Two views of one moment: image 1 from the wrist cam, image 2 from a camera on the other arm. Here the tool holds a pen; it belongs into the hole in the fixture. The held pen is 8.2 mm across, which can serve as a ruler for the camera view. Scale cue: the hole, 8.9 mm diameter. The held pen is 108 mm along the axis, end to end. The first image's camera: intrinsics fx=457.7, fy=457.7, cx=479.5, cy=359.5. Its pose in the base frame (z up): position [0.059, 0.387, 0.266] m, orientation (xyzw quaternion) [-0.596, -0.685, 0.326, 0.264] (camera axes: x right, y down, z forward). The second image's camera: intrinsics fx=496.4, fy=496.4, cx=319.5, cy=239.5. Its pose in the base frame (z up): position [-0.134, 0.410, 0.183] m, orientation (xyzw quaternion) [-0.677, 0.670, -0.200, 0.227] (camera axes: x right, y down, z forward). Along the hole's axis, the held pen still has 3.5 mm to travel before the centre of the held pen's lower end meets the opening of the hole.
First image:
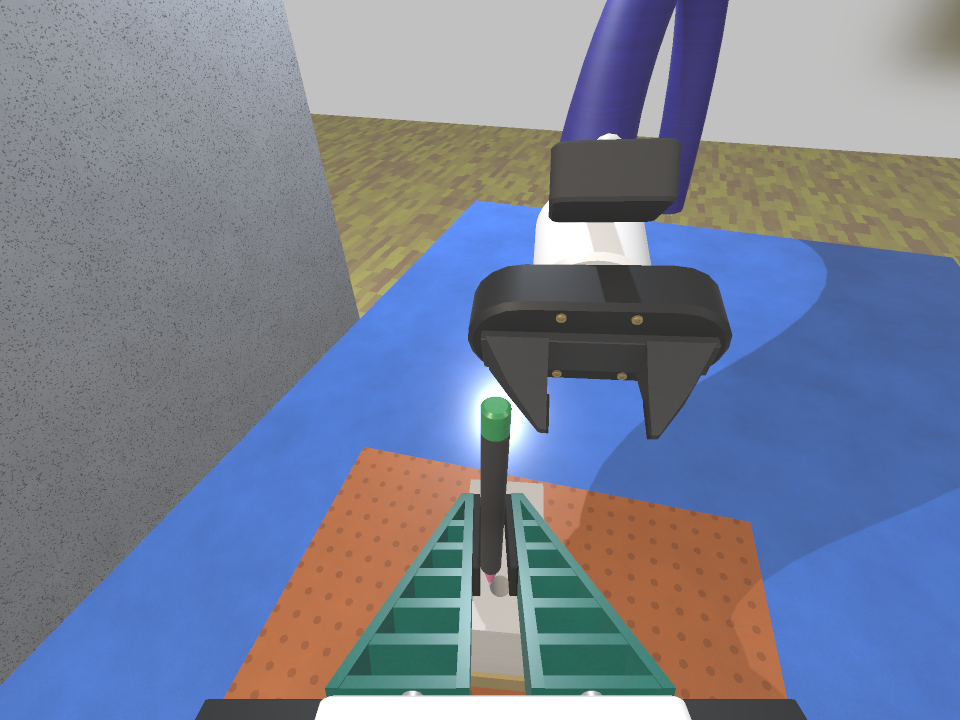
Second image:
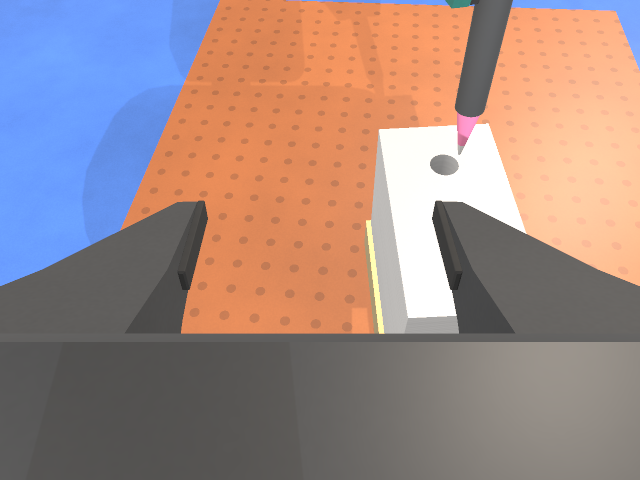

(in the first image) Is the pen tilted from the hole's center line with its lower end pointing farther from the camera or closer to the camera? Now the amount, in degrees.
1° farther

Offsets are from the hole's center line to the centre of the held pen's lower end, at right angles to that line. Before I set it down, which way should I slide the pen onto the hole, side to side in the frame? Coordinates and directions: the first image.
Right

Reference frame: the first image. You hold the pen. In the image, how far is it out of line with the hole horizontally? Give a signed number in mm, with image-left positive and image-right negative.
+4.2 mm

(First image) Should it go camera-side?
No.

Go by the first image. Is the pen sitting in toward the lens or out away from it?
in
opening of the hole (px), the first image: (500, 586)
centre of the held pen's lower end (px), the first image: (490, 583)
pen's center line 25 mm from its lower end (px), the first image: (491, 555)
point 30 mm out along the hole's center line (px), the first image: (500, 551)
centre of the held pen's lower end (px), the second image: (459, 153)
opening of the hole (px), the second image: (444, 164)
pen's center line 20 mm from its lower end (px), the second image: (471, 101)
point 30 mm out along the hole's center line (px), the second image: (463, 84)
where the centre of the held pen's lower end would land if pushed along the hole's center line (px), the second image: (457, 161)
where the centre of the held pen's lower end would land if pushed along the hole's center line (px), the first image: (490, 587)

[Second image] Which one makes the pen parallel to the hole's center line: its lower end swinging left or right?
left

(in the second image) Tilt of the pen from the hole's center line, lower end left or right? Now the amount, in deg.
2° right

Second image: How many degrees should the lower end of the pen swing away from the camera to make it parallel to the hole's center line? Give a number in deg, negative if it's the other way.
0
